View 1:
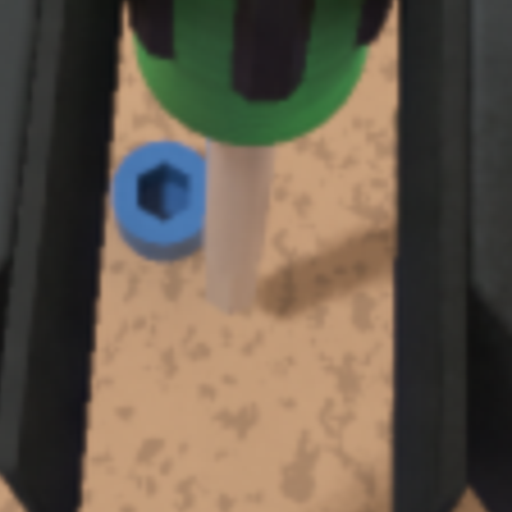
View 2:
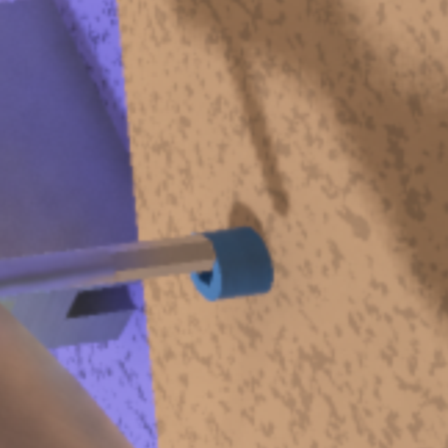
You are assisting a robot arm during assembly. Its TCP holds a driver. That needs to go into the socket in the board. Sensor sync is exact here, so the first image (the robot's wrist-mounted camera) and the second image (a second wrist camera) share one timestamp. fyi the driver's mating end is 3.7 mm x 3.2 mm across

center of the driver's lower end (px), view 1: [230, 288]
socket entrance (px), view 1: [164, 191]
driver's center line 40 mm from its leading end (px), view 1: [247, 77]
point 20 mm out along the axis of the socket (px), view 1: [160, 103]
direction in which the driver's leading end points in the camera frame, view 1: [-0.02, 0.49, 0.87]
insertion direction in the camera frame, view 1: [-0.02, 0.46, 0.89]
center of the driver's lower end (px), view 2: [208, 251]
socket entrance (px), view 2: [202, 267]
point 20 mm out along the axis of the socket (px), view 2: [16, 293]
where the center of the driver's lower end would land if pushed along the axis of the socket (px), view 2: [236, 247]
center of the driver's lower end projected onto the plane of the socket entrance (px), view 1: [229, 297]
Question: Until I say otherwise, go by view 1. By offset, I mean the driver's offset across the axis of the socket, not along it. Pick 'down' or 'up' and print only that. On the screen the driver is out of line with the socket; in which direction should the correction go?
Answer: up
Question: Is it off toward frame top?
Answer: No
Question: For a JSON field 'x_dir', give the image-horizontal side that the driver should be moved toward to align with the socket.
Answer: left
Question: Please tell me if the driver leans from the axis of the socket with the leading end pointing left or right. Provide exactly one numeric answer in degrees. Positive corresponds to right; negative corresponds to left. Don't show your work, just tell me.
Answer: 0
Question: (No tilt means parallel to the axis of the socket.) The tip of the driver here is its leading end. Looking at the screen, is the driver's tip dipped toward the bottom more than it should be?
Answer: Yes
